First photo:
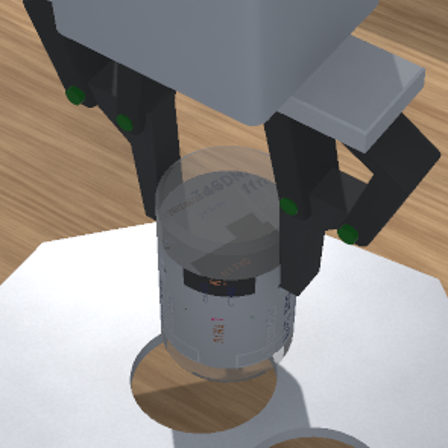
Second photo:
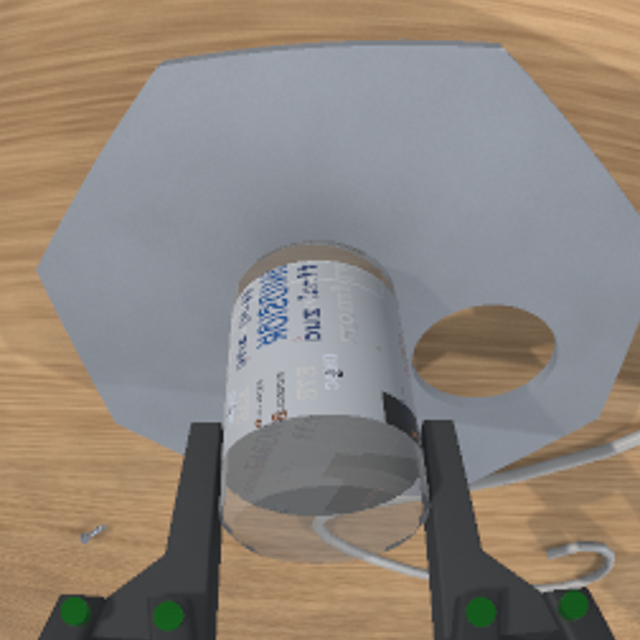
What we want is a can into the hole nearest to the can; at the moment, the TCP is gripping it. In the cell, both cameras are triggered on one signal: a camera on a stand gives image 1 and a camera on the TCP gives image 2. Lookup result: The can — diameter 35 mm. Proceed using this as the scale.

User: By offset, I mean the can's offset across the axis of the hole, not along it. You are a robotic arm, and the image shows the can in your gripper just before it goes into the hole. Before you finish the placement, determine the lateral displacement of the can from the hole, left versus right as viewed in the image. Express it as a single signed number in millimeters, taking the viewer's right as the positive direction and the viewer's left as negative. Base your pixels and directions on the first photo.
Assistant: +6.9 mm
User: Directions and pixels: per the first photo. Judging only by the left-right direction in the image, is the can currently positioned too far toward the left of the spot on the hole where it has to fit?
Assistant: No
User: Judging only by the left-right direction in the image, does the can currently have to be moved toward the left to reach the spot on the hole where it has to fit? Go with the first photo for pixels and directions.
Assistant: Yes
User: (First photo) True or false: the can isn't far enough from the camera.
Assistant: False
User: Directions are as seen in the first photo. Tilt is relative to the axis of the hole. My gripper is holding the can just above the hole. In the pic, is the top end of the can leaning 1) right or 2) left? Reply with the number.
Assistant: 1
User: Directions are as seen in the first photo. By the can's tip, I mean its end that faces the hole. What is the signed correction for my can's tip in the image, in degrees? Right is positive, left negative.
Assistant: 2°
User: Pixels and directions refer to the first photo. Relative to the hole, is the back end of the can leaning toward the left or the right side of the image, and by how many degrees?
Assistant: Toward the right side, 2 degrees
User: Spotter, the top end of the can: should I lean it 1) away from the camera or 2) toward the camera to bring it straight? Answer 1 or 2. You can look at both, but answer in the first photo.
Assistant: 1
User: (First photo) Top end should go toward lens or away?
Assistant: away
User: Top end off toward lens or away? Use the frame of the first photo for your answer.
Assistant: toward
